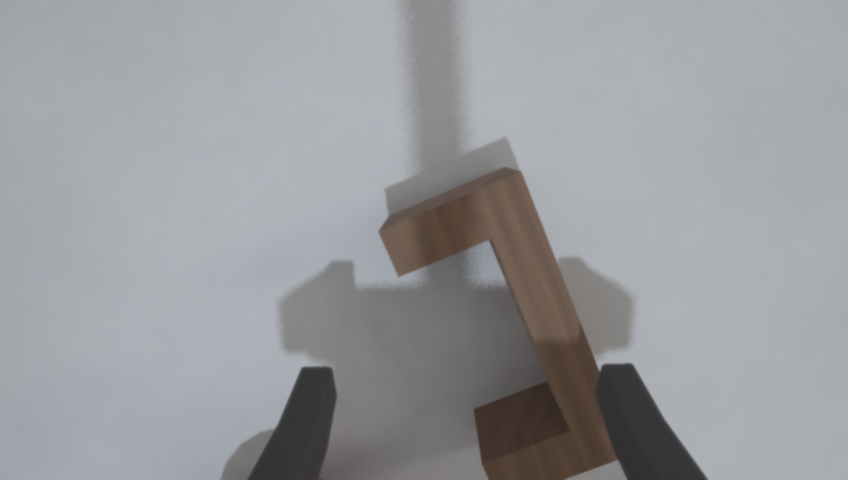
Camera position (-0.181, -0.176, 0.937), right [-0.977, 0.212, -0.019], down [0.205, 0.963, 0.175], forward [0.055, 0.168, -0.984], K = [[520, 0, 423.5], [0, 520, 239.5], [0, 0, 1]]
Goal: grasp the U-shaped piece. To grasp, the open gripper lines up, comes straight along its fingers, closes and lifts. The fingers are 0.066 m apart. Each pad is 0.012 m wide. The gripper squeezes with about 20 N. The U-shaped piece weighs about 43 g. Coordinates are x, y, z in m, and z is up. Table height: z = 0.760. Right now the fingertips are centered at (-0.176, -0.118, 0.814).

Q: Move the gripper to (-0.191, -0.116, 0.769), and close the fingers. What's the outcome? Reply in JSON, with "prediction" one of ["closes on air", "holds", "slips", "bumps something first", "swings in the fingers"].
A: {"prediction": "holds"}

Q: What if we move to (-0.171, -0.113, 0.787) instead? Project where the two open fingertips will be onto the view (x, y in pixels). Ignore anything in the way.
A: (337, 360) and (554, 357)

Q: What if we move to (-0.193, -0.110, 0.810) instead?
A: (407, 390) and (662, 387)

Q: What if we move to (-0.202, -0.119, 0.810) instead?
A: (434, 352) and (693, 349)

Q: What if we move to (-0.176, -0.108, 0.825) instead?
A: (336, 440) and (618, 438)

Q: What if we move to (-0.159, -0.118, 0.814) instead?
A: (268, 395) and (528, 393)

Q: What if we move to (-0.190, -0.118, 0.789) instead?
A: (394, 336) and (617, 333)
